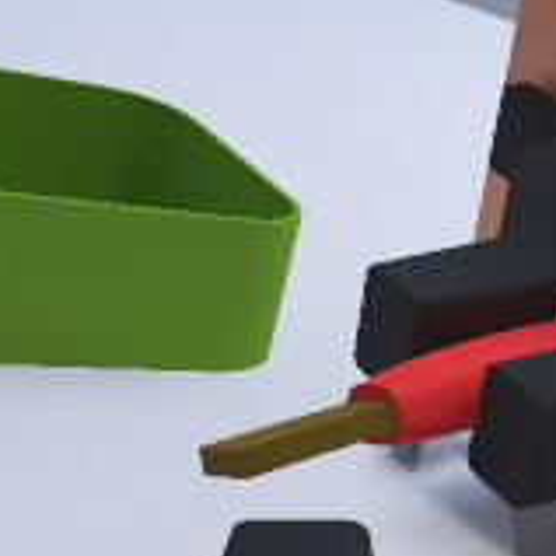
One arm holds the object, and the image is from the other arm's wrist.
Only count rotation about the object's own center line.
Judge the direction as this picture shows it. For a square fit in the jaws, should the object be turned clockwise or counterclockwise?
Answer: Clockwise
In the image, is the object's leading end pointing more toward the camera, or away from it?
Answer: Toward
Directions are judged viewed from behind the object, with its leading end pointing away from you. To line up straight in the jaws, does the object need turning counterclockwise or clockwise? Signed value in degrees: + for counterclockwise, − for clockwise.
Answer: 29
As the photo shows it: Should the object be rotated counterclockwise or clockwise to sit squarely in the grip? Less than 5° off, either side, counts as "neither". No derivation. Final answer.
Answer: Clockwise
